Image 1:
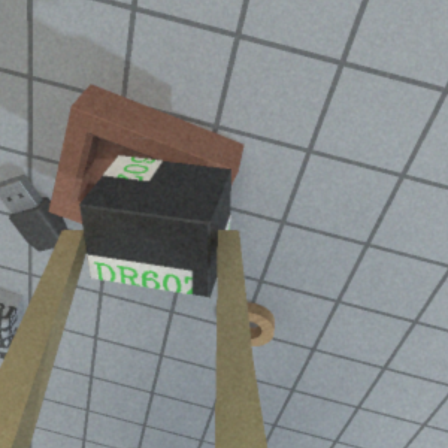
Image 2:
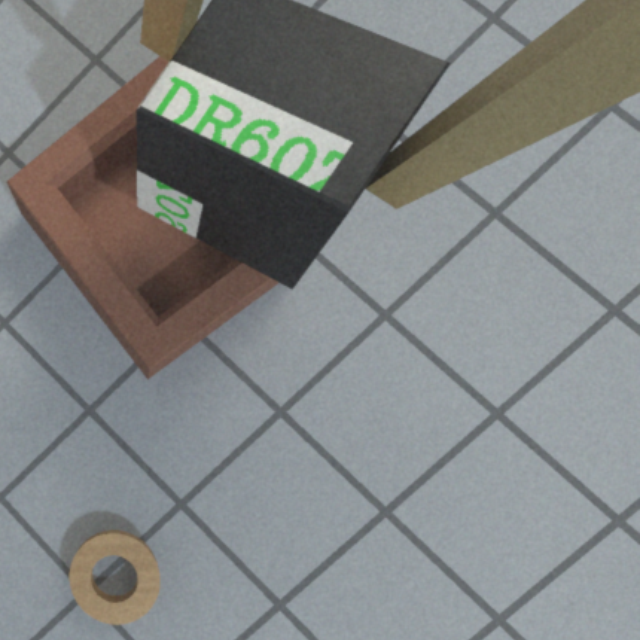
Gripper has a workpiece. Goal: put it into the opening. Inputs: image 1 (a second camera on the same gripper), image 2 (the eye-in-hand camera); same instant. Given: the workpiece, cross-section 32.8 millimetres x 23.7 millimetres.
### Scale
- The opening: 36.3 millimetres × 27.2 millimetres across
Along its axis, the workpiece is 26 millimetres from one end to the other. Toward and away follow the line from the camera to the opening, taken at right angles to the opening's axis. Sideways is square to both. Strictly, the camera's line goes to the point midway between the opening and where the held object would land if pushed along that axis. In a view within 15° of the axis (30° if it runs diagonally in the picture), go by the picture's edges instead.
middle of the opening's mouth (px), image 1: [137, 193]
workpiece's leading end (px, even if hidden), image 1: [176, 196]
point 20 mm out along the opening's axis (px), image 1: [117, 234]
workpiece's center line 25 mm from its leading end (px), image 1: [147, 249]
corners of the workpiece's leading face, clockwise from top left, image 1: [121, 156], [230, 169], [228, 235], [127, 221]
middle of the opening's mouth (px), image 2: [159, 206]
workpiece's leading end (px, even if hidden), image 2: [247, 195]
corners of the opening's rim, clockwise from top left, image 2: [56, 184], [160, 100], [270, 231], [158, 315]
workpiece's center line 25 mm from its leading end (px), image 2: [284, 92]
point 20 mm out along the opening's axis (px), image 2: [165, 151]
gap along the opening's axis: 8.1 mm
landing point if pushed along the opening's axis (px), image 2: [238, 215]
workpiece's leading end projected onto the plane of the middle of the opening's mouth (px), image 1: [181, 181]
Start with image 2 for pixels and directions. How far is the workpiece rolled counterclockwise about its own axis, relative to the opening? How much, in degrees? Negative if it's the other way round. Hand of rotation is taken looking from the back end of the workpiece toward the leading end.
20
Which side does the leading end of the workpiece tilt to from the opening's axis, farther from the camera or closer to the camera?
closer
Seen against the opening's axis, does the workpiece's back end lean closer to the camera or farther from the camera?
farther
